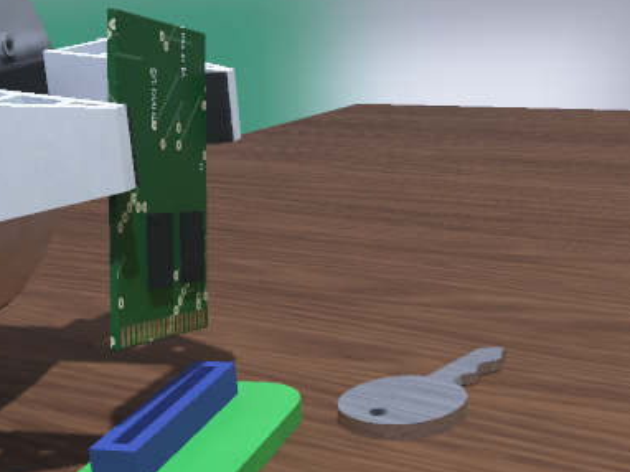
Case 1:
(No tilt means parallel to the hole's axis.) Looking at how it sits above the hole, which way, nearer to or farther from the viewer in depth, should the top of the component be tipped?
Toward the viewer

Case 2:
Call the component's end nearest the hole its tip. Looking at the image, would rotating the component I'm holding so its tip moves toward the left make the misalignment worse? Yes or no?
Yes

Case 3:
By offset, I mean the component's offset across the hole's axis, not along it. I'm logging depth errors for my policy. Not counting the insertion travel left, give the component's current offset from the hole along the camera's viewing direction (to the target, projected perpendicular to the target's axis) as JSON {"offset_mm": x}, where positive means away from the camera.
{"offset_mm": 2.0}
